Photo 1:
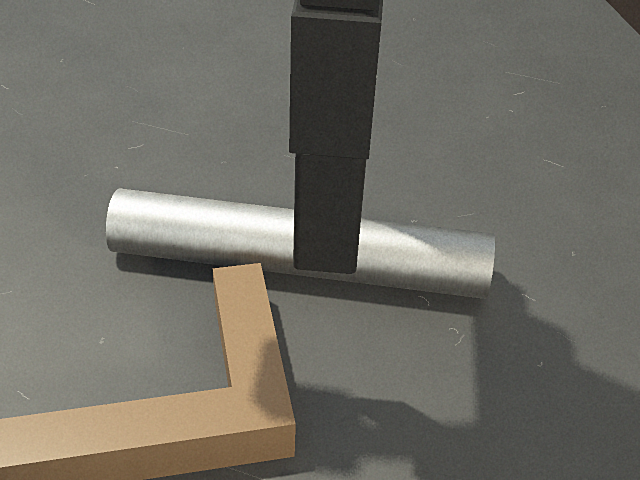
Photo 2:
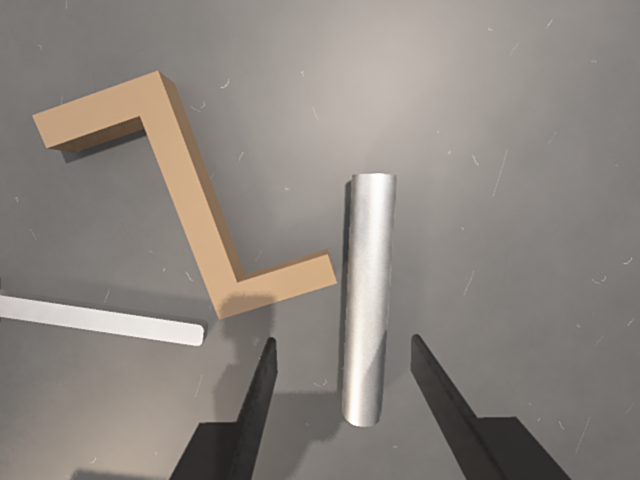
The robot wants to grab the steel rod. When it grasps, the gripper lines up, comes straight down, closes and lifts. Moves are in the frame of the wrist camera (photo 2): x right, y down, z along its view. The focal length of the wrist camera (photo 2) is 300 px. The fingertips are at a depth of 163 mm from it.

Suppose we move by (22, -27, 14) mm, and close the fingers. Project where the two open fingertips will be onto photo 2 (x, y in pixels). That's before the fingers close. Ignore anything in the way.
(317, 301) and (439, 298)

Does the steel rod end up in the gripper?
No

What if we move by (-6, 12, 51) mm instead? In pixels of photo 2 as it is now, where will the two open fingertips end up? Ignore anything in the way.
(278, 344) and (380, 342)

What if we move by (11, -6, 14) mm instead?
(299, 336) and (422, 333)
